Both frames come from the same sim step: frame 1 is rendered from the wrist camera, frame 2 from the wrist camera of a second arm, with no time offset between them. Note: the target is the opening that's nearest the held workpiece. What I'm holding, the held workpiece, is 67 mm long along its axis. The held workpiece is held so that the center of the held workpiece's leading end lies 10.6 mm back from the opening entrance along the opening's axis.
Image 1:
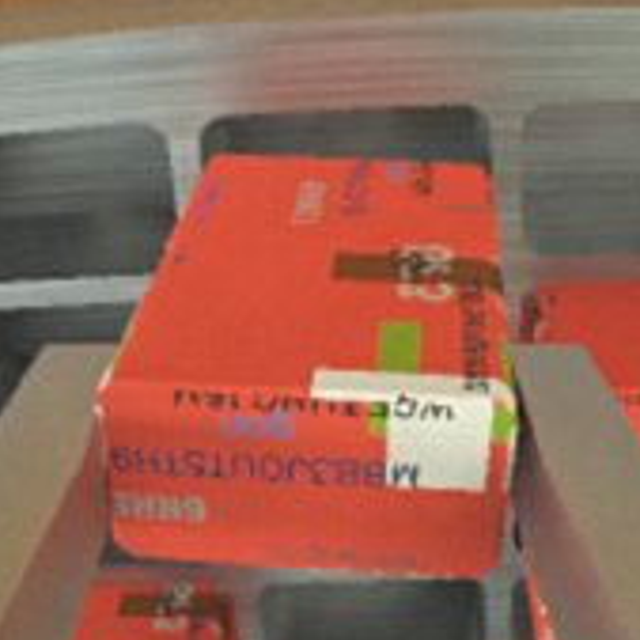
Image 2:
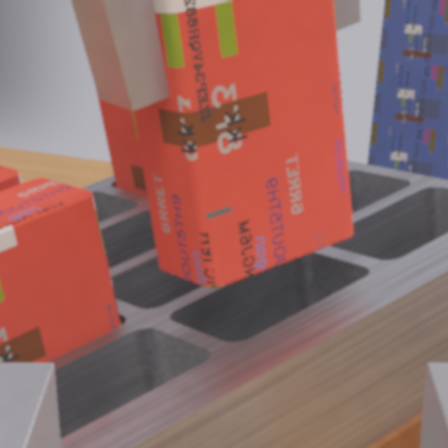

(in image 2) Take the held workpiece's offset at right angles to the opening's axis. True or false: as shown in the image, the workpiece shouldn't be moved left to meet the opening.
True
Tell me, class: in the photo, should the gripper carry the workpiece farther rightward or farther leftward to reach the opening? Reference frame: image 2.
It should carry it farther rightward.
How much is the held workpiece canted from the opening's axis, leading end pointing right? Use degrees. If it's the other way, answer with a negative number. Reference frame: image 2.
-1
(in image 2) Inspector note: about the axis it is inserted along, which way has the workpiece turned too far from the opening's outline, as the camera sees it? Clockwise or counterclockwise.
clockwise
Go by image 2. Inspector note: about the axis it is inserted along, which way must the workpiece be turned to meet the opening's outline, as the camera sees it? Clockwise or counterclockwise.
counterclockwise
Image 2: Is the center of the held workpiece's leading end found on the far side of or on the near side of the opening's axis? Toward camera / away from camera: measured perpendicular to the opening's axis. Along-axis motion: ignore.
Far side
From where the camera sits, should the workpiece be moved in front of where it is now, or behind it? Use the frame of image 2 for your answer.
in front
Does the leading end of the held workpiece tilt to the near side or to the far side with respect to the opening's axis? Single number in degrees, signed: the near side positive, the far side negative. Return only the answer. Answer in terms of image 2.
+3
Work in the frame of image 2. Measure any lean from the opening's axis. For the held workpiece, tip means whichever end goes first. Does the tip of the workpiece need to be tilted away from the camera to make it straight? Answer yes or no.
yes
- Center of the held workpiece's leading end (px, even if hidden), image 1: (346, 230)
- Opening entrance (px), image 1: (347, 189)
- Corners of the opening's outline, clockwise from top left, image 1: (195, 118), (490, 103), (491, 259), (213, 271)
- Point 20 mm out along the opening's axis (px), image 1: (344, 237)
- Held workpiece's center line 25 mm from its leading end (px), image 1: (333, 305)
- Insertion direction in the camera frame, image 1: [0.04, -0.51, 0.86]
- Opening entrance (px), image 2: (270, 293)
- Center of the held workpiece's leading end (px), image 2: (257, 252)
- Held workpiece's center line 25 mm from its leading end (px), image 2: (245, 154)
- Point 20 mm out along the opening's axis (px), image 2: (259, 219)
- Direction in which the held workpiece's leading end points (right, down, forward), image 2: [0.12, 0.89, 0.44]
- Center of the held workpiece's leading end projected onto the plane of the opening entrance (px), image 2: (263, 290)
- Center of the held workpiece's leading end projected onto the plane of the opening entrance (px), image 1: (347, 205)
